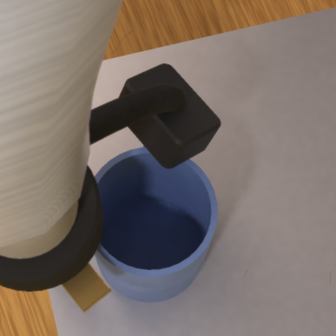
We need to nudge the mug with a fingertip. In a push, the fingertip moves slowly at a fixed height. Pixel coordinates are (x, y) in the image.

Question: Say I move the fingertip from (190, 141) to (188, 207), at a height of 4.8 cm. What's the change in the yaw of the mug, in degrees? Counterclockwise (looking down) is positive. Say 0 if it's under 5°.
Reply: -25
